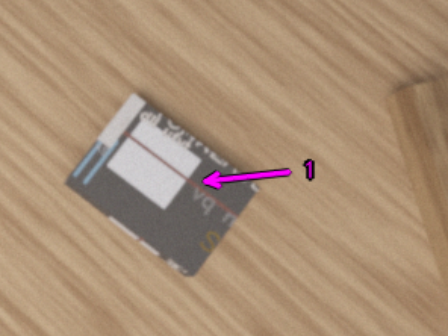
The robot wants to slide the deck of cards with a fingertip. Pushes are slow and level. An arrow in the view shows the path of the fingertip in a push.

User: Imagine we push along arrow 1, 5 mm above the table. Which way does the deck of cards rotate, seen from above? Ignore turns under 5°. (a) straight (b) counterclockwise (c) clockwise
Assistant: c
